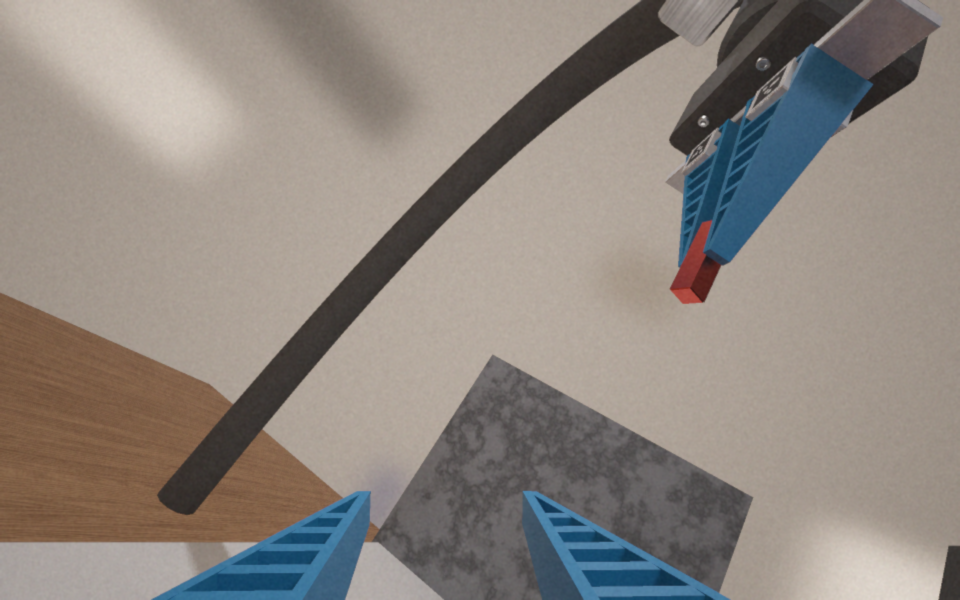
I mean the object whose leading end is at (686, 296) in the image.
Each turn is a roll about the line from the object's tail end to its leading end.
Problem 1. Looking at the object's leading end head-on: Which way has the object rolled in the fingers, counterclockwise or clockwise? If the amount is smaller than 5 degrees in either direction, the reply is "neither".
Clockwise
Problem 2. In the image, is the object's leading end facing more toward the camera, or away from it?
Toward
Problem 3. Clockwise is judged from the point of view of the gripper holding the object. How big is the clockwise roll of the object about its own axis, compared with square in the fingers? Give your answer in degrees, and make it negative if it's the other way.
-19
